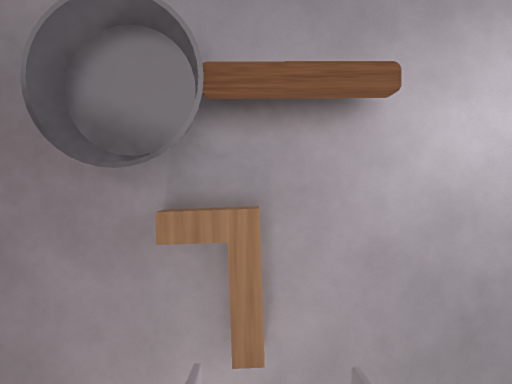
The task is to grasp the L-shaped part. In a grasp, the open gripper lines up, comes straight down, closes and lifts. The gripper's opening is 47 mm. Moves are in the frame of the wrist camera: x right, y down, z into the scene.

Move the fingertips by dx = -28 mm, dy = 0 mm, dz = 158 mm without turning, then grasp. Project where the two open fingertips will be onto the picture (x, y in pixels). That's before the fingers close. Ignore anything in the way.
[194, 269] and [258, 271]

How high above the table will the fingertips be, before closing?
17 mm

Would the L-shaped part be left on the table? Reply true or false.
true
